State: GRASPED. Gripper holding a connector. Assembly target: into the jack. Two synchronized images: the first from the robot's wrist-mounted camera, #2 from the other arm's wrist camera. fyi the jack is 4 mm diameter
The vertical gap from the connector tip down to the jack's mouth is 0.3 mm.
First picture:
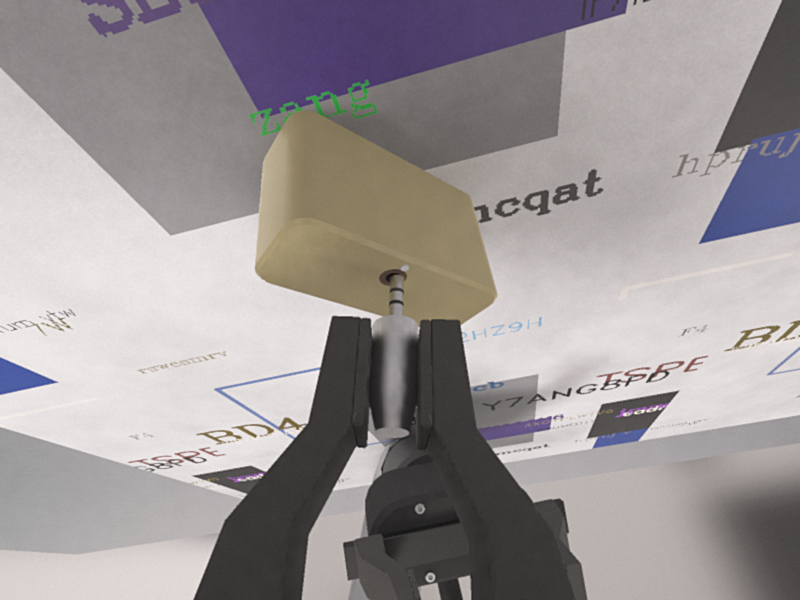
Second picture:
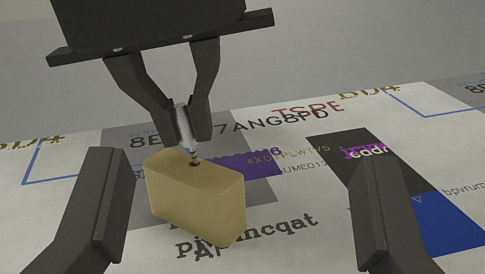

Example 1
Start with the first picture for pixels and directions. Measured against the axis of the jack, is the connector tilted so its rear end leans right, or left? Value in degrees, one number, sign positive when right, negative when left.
-7.6
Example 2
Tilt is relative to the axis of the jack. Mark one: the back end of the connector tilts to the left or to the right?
left
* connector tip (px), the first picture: (397, 277)
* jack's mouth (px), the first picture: (393, 277)
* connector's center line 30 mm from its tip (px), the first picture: (393, 392)
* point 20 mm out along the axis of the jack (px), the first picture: (402, 349)
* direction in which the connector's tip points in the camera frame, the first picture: [0.03, -0.84, 0.55]
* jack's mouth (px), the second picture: (194, 163)
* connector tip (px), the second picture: (196, 163)
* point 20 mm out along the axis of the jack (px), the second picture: (190, 134)
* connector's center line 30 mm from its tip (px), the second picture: (183, 118)
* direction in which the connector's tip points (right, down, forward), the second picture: [0.18, 0.86, 0.47]
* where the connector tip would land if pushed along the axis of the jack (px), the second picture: (196, 163)
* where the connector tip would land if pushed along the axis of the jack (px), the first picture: (397, 276)
